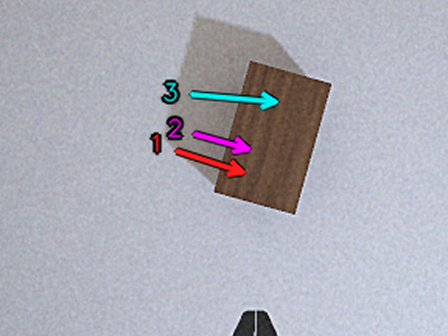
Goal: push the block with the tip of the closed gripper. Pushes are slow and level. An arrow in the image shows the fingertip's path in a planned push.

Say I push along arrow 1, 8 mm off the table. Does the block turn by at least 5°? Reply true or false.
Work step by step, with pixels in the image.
The push goes from (177, 151) to (242, 172).
In the image, it goes mostly right.
The center of mass is at (271, 140).
The push's line passes below the center of mass.
Pushing right, below the center of mass, turns it counterclockwise.
Answer: true
